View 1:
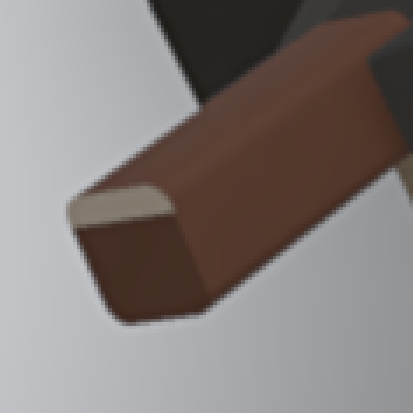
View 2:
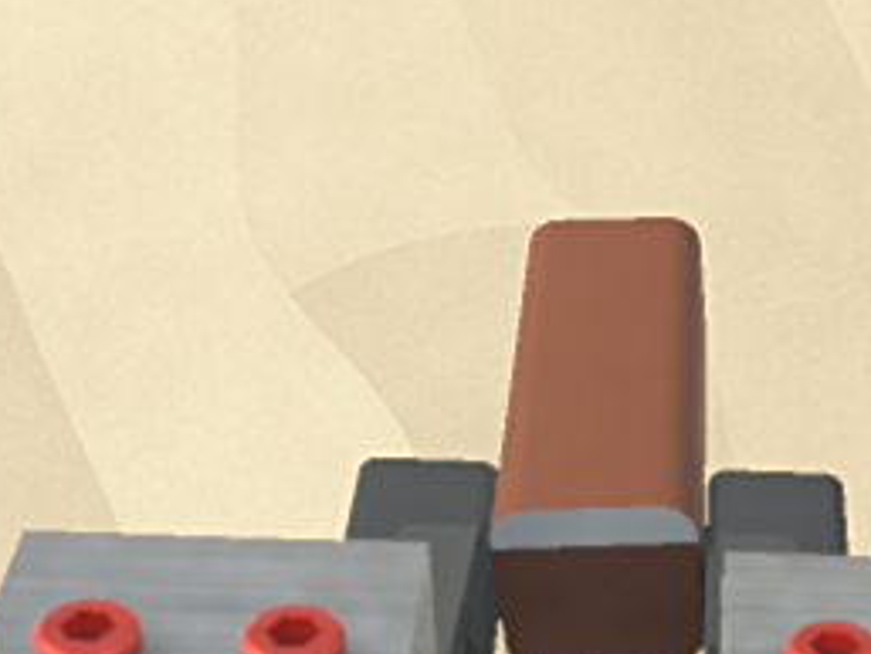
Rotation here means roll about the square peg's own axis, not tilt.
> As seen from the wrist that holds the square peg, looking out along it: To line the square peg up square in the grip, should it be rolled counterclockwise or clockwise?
Clockwise
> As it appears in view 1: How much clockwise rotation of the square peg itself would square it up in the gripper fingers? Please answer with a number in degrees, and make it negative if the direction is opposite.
-5
